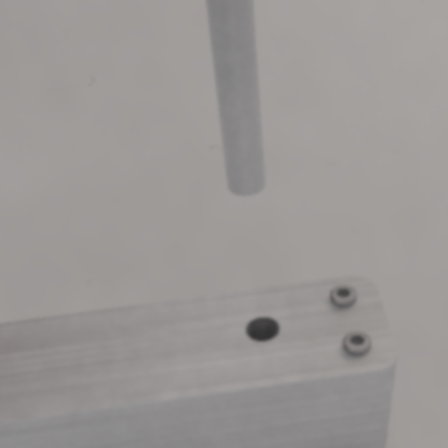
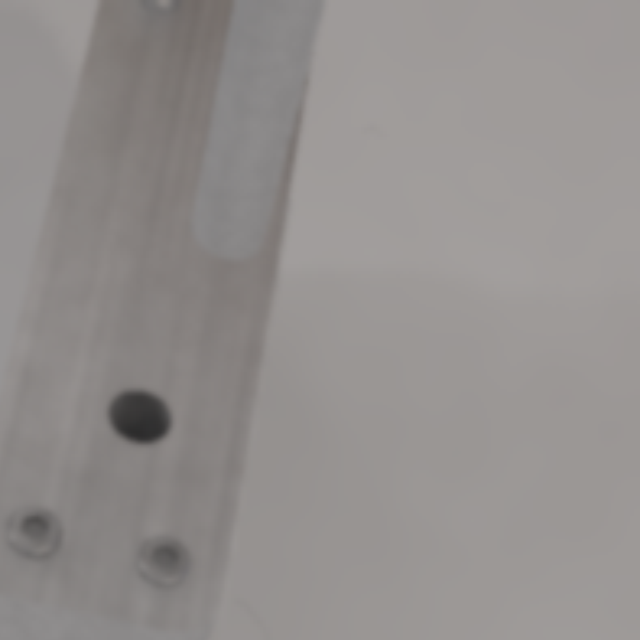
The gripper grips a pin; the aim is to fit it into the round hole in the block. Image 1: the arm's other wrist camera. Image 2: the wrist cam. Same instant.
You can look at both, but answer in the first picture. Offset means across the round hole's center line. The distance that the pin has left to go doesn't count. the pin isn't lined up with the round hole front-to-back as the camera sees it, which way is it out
back, away from the camera
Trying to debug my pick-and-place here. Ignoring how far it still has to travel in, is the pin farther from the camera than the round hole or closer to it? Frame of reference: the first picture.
Farther
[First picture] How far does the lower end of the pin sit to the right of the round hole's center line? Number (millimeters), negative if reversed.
-0.5
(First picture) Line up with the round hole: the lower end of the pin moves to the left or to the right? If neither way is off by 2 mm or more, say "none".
none
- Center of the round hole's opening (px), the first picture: [262, 329]
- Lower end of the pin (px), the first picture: [246, 184]
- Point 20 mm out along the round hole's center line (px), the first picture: [253, 217]
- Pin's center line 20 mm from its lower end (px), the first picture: [231, 19]
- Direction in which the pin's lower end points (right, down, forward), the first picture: [0.07, 0.62, 0.78]
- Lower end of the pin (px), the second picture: [227, 229]
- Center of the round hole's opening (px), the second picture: [140, 416]
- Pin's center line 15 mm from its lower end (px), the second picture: [269, 46]
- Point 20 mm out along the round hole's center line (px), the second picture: [171, 244]
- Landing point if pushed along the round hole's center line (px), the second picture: [183, 424]
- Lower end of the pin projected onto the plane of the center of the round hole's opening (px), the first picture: [258, 312]
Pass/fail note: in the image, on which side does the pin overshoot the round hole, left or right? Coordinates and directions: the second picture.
Right
